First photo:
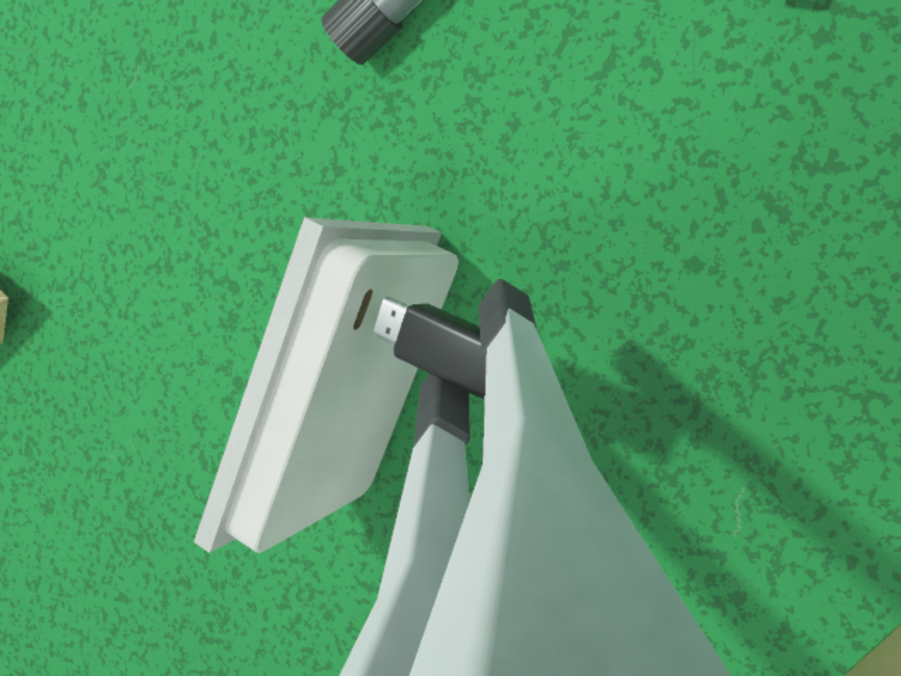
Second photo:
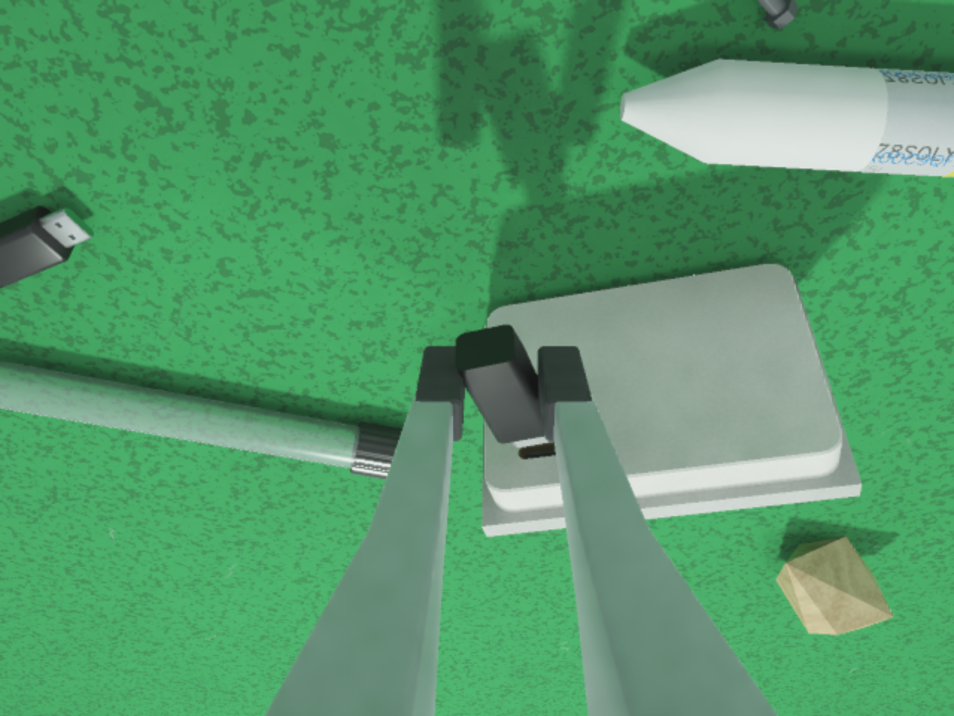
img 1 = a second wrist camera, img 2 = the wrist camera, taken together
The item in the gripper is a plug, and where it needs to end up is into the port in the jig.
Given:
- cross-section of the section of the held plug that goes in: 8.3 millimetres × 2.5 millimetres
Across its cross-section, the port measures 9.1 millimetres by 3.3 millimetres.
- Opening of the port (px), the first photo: (362, 309)
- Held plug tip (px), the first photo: (380, 315)
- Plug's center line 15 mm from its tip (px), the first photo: (444, 344)
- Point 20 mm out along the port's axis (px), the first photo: (448, 354)
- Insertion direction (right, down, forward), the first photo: [-0.85, -0.43, 0.31]
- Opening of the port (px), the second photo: (540, 450)
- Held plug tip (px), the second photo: (533, 440)
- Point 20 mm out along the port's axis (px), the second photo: (519, 390)
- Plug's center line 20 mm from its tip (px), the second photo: (504, 385)
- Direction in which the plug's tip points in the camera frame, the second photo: [0.29, 0.56, 0.77]
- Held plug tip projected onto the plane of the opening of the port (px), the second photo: (537, 451)
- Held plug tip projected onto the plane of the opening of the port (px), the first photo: (363, 306)

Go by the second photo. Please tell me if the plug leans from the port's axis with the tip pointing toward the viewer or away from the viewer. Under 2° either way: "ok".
Away

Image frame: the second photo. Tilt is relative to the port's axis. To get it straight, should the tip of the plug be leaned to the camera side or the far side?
Lean it 3° to the camera side.

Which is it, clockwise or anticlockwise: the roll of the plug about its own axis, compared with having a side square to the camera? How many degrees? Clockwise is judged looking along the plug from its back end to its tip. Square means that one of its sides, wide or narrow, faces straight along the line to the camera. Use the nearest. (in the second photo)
21° clockwise

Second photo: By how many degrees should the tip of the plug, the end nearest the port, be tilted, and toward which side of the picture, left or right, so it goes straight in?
4° to the left

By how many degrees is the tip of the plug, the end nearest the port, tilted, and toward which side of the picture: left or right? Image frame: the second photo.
4° to the right
